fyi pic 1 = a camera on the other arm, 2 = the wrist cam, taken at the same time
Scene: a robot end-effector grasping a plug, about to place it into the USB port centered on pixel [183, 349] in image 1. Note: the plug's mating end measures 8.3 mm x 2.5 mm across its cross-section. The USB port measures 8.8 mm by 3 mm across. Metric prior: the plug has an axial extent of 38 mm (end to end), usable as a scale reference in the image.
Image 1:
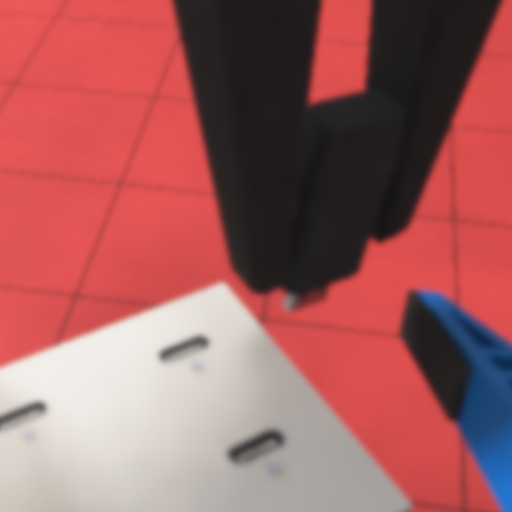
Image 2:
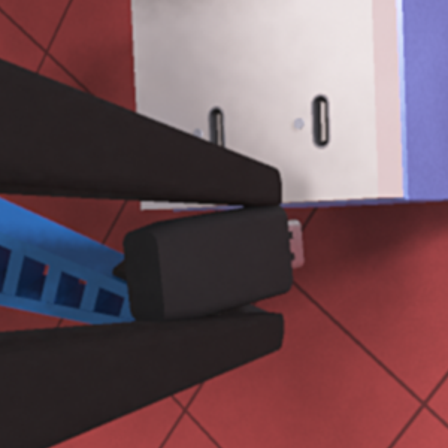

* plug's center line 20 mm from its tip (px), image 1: (330, 209)
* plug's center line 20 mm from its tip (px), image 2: (223, 259)
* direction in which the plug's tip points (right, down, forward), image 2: [0.62, -0.15, 0.77]
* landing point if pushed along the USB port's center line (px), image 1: (303, 317)
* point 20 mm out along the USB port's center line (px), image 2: (256, 113)
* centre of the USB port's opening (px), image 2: (320, 121)
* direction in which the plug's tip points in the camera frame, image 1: [-0.12, 0.70, 0.71]
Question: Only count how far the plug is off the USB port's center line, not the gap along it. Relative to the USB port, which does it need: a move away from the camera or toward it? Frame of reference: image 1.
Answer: toward
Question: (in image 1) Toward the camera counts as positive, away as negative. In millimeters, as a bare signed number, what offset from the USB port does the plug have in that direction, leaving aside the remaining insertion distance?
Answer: -8.5
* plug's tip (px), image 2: (297, 243)
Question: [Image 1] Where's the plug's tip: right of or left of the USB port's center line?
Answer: right
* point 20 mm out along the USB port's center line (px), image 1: (181, 256)
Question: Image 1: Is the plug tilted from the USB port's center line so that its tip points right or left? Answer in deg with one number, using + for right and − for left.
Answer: -6
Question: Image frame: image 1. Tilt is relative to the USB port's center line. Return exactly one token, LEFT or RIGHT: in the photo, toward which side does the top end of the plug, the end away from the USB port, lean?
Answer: RIGHT
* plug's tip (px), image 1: (304, 302)
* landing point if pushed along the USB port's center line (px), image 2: (308, 242)
